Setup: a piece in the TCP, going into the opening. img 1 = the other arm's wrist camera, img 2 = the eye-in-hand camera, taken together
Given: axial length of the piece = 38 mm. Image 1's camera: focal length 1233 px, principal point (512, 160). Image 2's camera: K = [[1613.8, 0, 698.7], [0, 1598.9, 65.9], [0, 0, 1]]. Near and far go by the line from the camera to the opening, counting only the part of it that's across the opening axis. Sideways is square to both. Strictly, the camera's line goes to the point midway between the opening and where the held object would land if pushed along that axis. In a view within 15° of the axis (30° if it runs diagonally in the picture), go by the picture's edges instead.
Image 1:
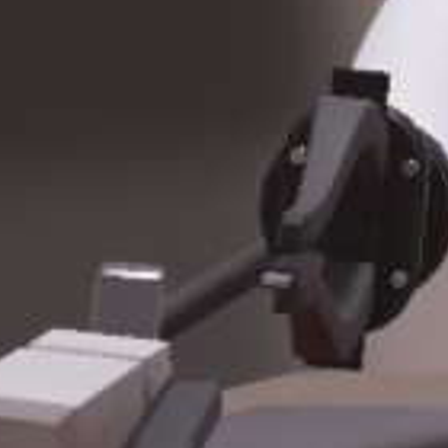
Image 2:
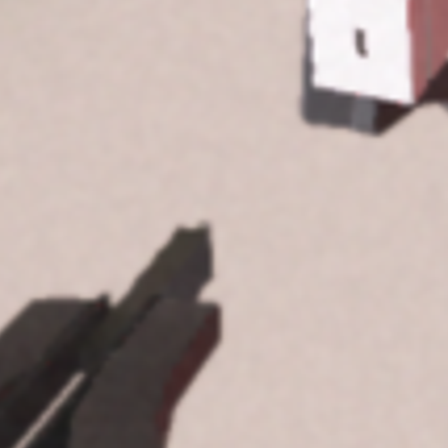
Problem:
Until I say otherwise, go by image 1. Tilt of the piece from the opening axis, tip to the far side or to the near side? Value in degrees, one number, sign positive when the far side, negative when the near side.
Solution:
-20
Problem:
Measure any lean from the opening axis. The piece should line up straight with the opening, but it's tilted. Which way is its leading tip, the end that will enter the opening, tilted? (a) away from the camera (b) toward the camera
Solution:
b
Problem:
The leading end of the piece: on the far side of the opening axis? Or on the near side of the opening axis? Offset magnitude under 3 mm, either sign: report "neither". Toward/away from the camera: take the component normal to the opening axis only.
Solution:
Near side
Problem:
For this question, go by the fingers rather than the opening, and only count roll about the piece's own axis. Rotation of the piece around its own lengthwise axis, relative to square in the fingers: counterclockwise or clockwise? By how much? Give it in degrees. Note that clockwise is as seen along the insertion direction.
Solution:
Can't tell exactly from this view: probably between 27 deg clockwise and 3 deg counterclockwise. I'd look again from closer, or from another side.
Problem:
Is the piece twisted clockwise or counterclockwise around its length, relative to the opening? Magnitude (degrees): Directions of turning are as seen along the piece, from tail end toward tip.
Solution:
Can't tell exactly from this view: somewhere between 19 deg clockwise and 11 deg counterclockwise. I'd look again from closer, or from another side.
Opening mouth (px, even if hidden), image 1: (116, 385)
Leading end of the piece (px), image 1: (274, 281)
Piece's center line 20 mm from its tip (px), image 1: (293, 269)
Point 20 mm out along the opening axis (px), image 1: (187, 335)
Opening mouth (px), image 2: (360, 42)
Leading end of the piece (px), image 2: (207, 236)
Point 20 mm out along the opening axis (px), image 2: (300, 114)
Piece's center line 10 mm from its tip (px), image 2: (183, 268)
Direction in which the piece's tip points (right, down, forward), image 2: [0.00, -0.29, 0.96]
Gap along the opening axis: 44.1 mm
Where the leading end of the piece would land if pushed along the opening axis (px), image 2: (353, 61)
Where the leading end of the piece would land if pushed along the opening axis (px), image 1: (137, 378)
